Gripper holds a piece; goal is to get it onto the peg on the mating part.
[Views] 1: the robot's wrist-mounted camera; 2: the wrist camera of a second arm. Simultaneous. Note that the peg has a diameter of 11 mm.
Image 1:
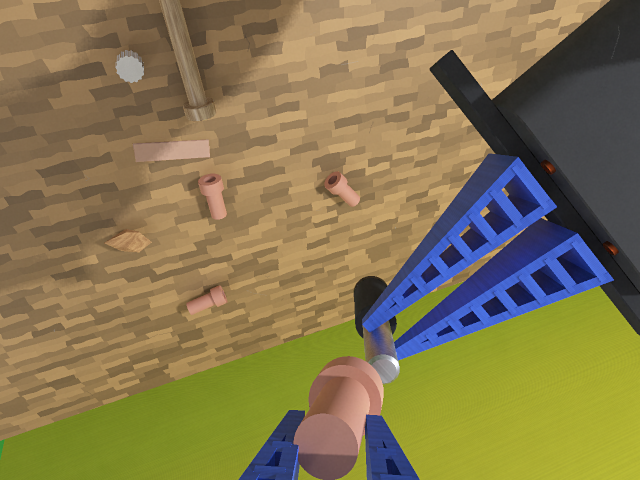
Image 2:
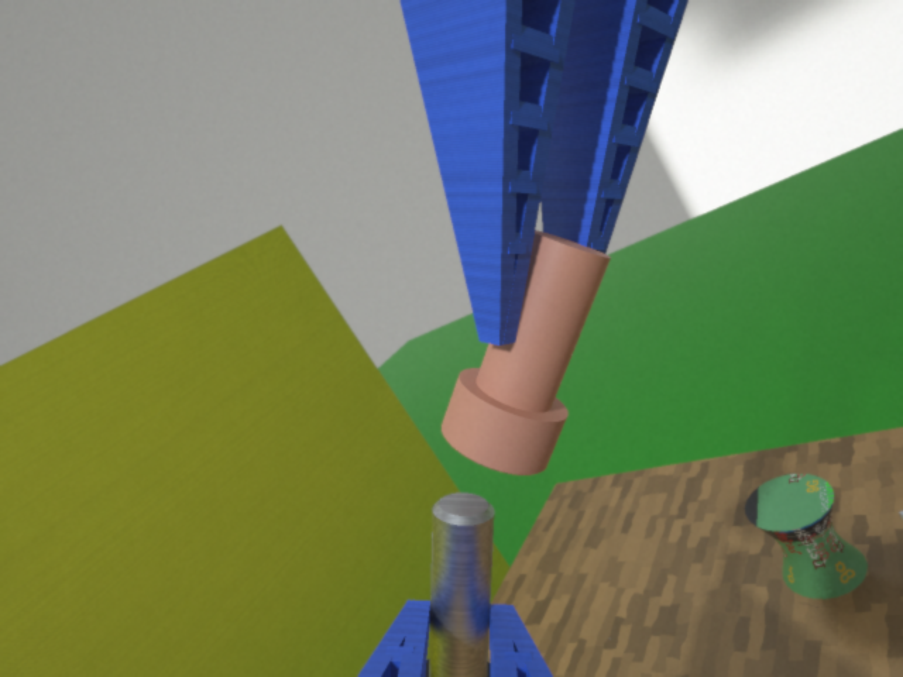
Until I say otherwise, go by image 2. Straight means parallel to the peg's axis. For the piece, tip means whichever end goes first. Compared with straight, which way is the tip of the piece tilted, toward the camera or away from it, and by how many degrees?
Away from the camera, 3.2°
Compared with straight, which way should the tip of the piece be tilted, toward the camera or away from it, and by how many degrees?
Toward the camera, 3.2°
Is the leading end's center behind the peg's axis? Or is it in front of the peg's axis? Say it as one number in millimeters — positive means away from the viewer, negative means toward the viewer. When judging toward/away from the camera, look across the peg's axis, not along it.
10.1
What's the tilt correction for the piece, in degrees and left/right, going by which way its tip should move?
16.7° right
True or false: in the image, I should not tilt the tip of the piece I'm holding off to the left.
True
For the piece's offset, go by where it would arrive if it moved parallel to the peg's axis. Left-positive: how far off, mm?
-5.1 mm
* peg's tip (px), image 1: [383, 371]
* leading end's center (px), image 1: [349, 390]
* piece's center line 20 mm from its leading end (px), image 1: [339, 413]
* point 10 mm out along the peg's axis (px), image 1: [385, 388]
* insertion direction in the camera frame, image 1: [0.06, -0.24, 0.97]
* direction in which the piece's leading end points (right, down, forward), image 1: [0.20, 0.02, 0.98]
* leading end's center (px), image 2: [494, 444]
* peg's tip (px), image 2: [463, 504]
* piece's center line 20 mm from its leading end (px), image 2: [530, 349]
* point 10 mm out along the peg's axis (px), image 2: [465, 451]
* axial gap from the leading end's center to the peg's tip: 7.5 mm
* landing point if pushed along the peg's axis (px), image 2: [492, 481]
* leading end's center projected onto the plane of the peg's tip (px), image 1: [349, 377]
